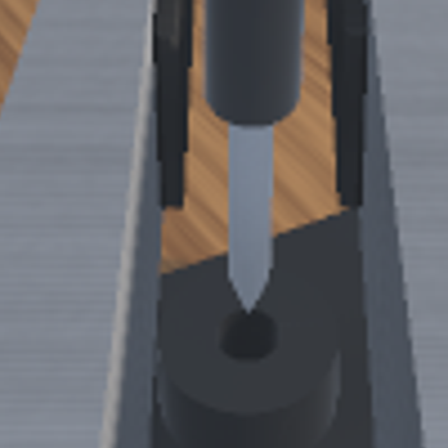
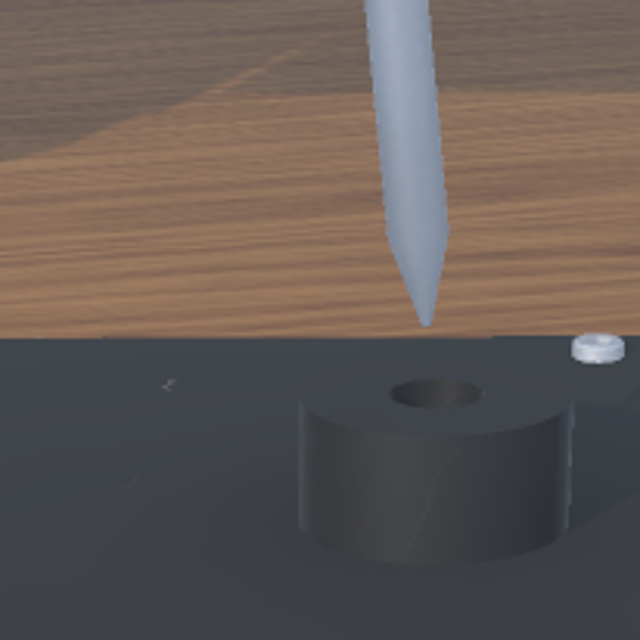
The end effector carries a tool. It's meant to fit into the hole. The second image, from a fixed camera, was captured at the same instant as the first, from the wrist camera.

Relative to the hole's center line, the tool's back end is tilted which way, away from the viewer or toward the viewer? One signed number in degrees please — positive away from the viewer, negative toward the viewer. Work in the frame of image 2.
+2

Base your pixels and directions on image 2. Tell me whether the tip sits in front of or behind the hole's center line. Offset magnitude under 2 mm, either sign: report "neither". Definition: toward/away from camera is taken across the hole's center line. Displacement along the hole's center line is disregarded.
neither
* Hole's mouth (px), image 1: (247, 334)
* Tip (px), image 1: (248, 309)
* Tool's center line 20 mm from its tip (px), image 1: (250, 188)
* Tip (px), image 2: (426, 325)
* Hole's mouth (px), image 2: (436, 393)
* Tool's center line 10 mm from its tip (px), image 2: (413, 183)
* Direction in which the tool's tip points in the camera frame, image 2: [0.13, 0.89, 0.44]
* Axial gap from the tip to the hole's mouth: 4.9 mm
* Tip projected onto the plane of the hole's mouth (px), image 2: (425, 392)
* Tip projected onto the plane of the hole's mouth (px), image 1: (248, 341)
